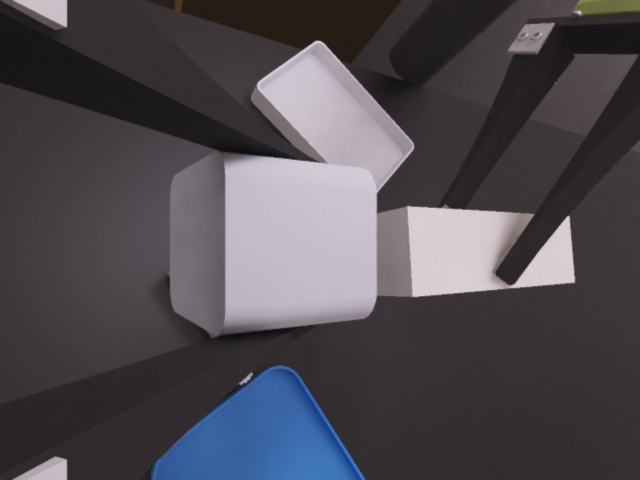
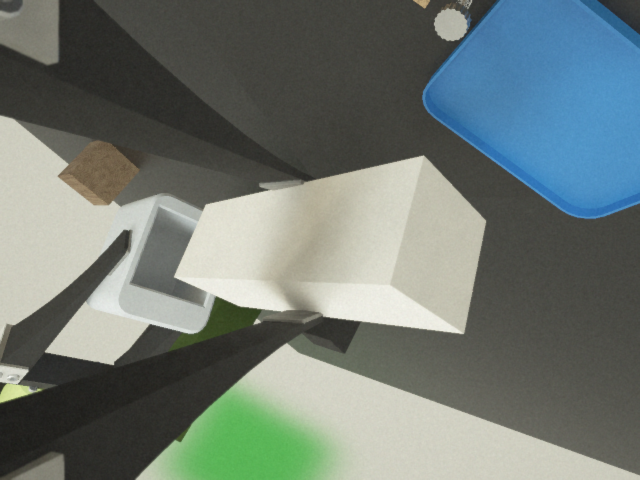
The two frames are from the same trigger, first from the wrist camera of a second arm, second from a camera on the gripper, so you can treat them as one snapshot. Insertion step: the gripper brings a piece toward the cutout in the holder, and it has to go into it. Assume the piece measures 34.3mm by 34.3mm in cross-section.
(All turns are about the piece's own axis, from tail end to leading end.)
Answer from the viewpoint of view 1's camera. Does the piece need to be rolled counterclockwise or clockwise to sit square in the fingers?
clockwise
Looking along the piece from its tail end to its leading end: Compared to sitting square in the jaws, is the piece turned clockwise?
yes
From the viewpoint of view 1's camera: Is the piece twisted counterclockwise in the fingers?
yes
